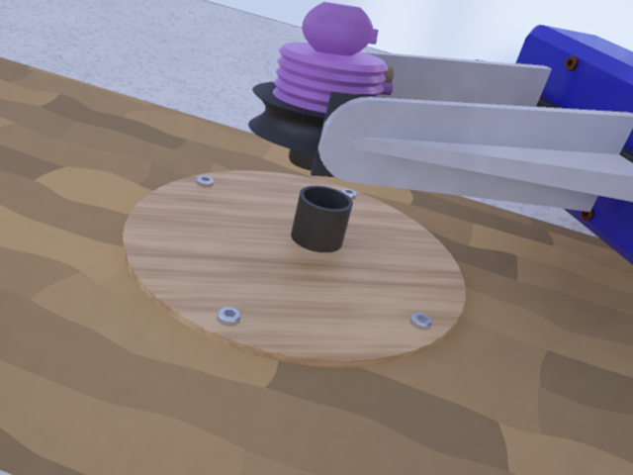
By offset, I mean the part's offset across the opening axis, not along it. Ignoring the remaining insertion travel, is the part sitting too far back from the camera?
No.

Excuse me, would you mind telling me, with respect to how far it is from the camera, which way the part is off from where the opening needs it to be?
Too near the camera

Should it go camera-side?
No.

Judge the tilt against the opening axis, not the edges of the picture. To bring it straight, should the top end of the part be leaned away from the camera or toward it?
Lean it 4.3 degrees toward the camera.

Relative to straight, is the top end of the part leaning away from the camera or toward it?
It leans 4.3 degrees away from the camera.

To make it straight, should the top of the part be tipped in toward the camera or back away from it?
It should be tipped 4.3 degrees in toward the camera.

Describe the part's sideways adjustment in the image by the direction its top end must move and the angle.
Right, 3.0°

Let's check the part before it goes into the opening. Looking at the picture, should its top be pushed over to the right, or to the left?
Right

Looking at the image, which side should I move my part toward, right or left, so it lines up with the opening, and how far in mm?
Right, 5.8 mm

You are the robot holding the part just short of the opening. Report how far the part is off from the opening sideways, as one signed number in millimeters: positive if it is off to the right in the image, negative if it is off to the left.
-5.8 mm
